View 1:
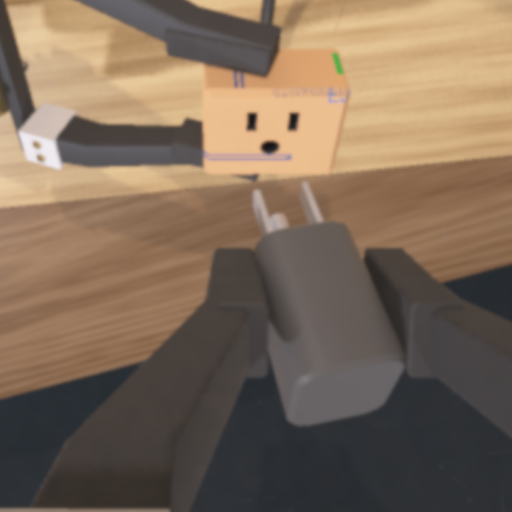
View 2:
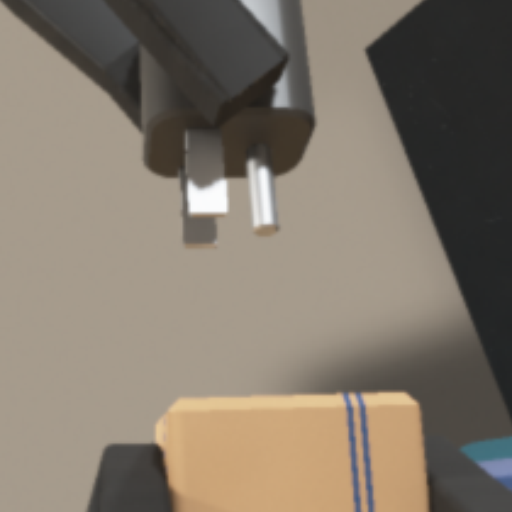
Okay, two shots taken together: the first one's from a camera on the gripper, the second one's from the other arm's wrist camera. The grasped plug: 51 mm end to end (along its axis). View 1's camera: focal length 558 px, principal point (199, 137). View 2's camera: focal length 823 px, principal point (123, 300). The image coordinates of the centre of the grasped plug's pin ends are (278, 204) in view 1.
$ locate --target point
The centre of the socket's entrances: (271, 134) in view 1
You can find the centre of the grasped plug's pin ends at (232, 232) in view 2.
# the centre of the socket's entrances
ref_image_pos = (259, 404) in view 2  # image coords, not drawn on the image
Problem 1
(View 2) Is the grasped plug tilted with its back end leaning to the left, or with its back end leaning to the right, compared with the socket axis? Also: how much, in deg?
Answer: 1° left

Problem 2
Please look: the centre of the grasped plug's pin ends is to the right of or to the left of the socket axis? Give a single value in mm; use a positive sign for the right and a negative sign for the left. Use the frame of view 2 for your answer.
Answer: -2.8

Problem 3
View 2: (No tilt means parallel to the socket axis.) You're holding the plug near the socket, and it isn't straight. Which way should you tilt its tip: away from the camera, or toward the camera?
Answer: away

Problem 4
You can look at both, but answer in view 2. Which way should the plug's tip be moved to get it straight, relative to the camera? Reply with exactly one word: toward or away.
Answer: away
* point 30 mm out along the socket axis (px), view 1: (280, 210)
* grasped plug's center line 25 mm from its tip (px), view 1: (306, 286)
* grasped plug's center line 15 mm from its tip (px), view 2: (227, 159)
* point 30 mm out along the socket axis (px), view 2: (249, 236)
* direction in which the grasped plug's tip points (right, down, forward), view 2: [0.02, 0.93, -0.37]
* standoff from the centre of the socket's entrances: 30.6 mm
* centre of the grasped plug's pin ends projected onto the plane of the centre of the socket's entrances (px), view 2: (242, 405)
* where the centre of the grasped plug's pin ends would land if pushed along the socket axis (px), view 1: (268, 126)

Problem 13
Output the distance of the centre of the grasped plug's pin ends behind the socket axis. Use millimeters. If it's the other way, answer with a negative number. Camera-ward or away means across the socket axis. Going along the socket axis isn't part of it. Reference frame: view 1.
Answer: -3.2

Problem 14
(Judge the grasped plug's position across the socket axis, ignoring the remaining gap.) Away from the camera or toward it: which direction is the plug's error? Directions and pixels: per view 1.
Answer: Toward the camera.

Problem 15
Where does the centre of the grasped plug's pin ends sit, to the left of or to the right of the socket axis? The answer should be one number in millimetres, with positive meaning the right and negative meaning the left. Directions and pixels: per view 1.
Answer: -0.5
